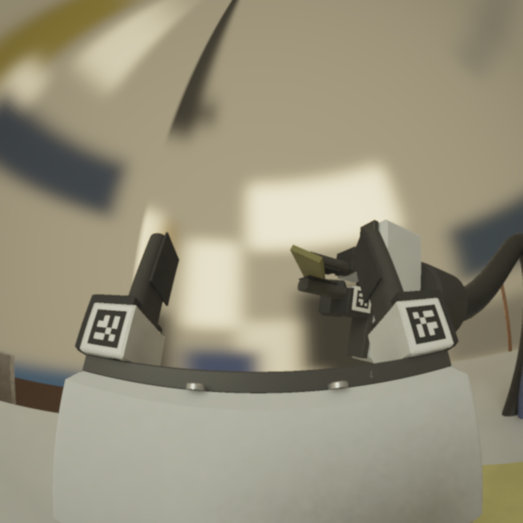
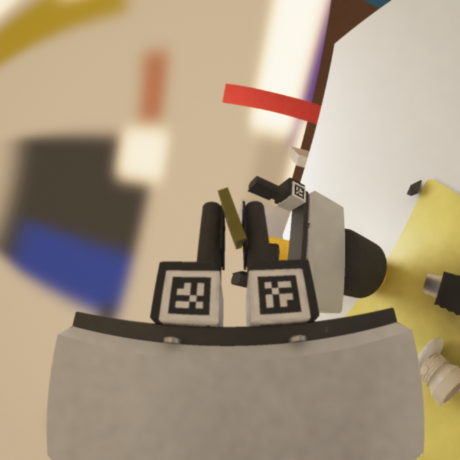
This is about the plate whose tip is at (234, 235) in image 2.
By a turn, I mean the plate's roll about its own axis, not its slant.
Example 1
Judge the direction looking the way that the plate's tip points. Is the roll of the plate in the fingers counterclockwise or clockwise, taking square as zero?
counterclockwise

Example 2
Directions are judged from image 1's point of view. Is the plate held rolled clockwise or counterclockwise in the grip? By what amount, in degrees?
clockwise, 19°
